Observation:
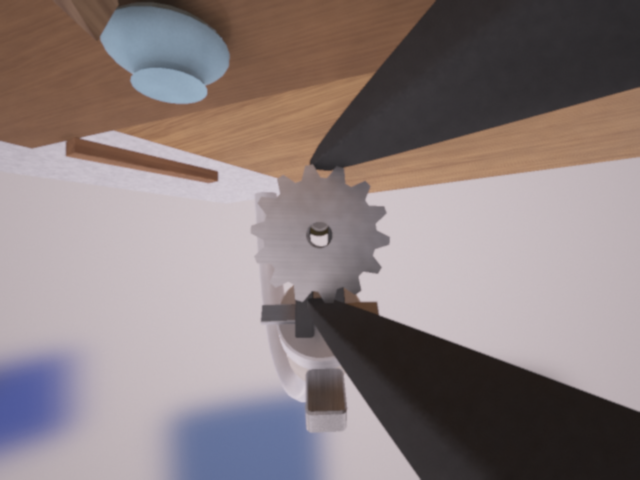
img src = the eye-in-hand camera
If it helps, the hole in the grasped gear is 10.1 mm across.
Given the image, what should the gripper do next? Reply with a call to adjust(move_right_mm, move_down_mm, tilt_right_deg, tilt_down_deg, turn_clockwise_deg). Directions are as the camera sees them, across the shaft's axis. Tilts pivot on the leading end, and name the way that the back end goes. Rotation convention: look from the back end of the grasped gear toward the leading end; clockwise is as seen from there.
adjust(-0.4, -5.6, 5, -2, 0)
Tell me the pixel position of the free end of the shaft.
(319, 220)
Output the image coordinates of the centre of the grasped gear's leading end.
(321, 233)
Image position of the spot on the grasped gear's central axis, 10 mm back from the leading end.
(319, 235)
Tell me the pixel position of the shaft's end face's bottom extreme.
(319, 228)
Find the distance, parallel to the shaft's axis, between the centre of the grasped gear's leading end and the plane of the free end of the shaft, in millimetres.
Unclear from nearly end-on: about 2 to 18 mm. A look from the side would help.
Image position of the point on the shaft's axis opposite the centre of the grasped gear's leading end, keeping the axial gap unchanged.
(320, 219)
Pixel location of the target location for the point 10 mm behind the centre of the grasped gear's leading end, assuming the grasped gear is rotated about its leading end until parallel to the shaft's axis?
(321, 234)
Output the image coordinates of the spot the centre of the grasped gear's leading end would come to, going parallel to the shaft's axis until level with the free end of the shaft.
(320, 232)
